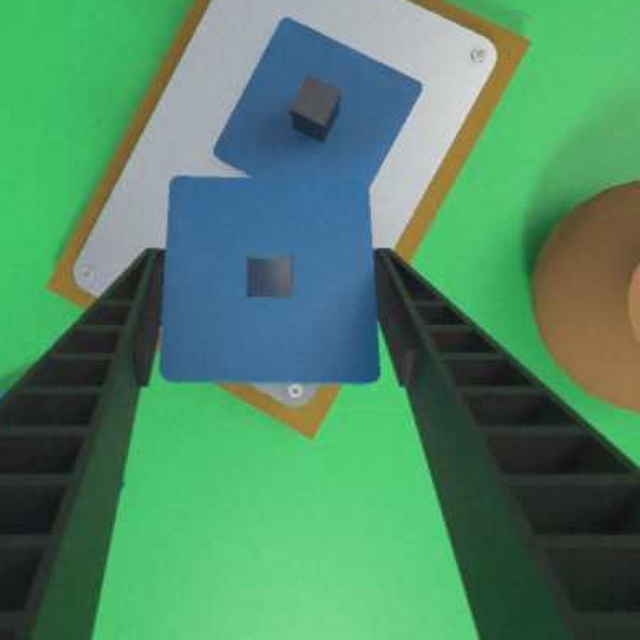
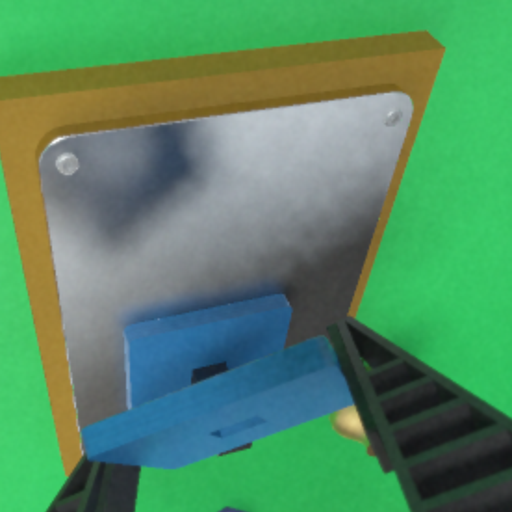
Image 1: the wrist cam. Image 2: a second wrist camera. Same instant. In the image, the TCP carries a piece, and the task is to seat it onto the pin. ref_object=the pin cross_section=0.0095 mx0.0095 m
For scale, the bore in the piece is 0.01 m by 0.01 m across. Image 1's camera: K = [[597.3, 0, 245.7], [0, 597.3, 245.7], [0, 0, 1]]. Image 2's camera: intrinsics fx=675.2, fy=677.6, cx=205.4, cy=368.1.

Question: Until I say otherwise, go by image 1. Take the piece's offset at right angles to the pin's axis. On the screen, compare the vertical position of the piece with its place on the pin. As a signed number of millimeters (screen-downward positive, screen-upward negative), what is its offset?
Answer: +43.6 mm

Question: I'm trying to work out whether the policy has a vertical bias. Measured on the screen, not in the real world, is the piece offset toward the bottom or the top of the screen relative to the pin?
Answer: Bottom

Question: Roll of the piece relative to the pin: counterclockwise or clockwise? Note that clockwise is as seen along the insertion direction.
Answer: counterclockwise

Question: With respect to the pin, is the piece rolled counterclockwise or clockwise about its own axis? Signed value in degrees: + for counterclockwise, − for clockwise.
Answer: 28

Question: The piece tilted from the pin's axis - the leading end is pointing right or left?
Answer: left

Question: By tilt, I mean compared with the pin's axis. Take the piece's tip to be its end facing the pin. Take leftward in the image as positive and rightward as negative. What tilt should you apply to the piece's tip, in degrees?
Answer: -9°

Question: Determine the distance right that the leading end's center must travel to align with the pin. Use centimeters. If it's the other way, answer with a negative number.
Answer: 1.03

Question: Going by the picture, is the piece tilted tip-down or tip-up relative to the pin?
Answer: tip-down

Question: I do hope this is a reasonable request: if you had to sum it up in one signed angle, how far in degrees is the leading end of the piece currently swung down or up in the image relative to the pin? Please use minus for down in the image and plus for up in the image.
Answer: -18°
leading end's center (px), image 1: (268, 280)
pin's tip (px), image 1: (315, 99)
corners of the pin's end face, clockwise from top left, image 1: (307, 73), (341, 91), (323, 125), (289, 108)
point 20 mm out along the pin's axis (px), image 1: (315, 76)
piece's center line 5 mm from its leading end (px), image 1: (270, 274)
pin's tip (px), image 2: (236, 442)
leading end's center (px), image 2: (230, 401)
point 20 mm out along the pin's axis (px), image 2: (265, 509)
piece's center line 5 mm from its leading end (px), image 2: (238, 425)
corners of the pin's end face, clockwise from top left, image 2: (221, 437), (255, 428), (251, 447), (218, 456)
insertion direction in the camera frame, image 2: [-0.32, -0.75, 0.58]
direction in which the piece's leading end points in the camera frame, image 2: [-0.30, -0.92, 0.27]
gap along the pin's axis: 1.57 cm
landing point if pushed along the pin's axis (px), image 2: (204, 343)
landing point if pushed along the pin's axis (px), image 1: (273, 277)

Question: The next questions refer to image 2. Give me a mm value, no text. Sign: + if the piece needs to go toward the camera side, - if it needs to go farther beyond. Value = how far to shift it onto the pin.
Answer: -44.8

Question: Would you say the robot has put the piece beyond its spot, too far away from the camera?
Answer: No
